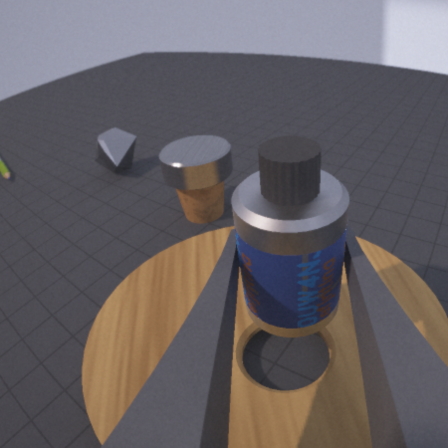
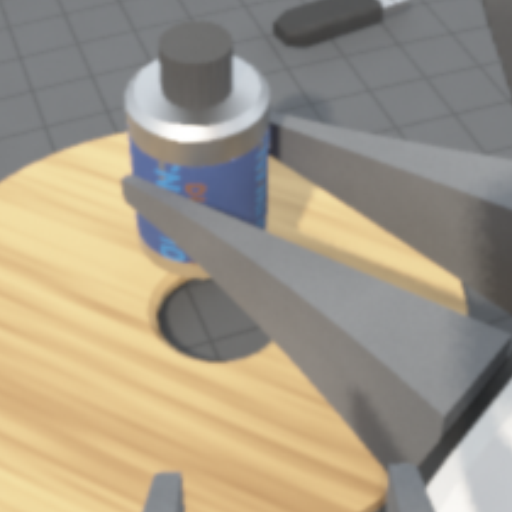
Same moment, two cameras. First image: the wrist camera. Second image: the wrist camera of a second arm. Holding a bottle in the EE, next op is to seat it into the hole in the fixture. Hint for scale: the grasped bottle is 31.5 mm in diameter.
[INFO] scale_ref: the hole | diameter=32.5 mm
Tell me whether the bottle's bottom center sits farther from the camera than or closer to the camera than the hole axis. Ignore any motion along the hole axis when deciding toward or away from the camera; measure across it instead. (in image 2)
farther
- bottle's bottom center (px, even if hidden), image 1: (292, 303)
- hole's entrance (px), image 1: (285, 349)
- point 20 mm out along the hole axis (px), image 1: (283, 316)
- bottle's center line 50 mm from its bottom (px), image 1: (290, 176)
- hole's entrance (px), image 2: (219, 306)
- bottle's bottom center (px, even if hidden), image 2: (202, 236)
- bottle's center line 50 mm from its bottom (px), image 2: (196, 72)
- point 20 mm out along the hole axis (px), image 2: (216, 250)
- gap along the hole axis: 18.1 mm
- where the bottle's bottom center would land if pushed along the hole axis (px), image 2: (205, 287)
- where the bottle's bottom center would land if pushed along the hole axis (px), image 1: (293, 334)

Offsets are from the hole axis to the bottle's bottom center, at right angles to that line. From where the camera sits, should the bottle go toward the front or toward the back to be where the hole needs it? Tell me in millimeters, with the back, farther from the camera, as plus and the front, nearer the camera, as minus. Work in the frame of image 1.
-7.2 mm
